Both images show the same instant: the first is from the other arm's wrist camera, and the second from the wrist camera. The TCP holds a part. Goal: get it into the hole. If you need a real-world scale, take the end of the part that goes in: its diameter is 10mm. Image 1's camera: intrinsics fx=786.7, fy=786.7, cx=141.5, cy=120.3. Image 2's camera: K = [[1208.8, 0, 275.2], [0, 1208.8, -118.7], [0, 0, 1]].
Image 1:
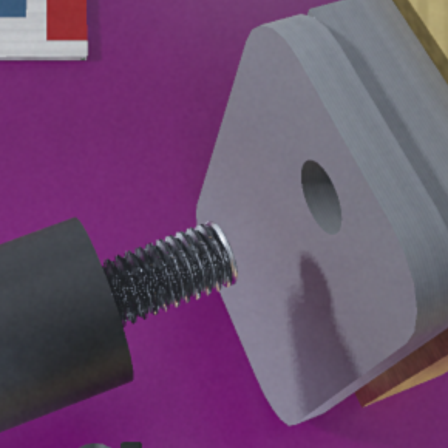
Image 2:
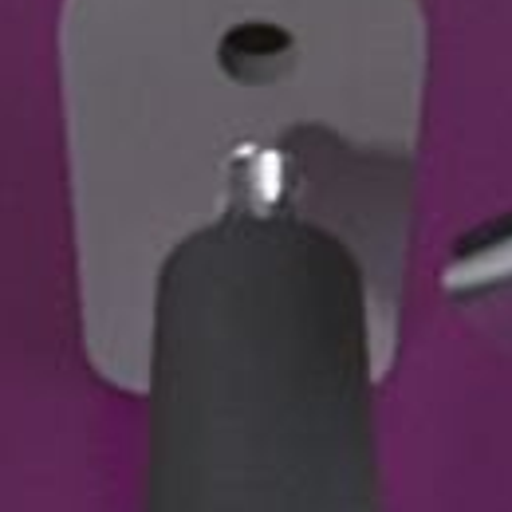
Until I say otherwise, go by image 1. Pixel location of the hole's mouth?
[320, 197]

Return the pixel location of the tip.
[223, 252]

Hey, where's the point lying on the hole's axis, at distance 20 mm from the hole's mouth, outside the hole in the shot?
[188, 241]

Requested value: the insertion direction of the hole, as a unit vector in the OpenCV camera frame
[0.93, -0.27, 0.23]

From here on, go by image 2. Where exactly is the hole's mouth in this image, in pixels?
[258, 54]

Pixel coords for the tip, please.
[258, 172]

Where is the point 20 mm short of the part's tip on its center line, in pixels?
[259, 300]

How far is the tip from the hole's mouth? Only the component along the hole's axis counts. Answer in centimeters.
1.38 cm

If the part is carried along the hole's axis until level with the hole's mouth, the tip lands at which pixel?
[261, 100]

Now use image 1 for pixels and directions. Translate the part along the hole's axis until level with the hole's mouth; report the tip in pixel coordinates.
[308, 222]

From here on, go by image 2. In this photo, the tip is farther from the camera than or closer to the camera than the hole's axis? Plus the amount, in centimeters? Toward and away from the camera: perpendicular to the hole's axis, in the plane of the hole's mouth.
0.79 cm farther

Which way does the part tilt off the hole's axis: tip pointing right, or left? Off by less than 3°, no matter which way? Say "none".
none

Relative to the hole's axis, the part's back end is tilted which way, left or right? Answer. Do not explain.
right

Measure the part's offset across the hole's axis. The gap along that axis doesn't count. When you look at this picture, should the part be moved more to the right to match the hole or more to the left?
left

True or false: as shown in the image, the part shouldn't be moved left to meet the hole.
False

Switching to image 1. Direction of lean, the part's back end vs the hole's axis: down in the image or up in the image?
down

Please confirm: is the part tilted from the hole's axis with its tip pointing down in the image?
no
